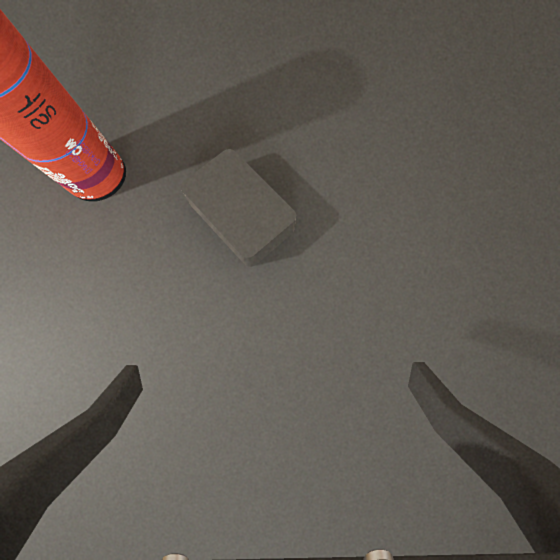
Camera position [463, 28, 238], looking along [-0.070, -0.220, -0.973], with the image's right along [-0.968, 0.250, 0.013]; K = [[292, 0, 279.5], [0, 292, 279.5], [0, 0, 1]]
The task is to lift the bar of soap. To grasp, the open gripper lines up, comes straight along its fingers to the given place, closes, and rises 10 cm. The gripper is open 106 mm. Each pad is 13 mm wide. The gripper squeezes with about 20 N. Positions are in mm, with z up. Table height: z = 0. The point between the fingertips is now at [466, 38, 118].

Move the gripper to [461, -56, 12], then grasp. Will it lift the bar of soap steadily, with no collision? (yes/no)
no

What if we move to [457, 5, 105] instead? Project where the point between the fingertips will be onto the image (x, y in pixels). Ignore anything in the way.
[276, 295]

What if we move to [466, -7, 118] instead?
[249, 267]

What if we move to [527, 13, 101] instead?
[133, 351]

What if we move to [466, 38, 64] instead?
[276, 368]

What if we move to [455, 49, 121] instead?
[311, 399]

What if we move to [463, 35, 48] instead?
[279, 359]

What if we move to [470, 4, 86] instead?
[253, 306]

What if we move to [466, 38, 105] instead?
[276, 373]
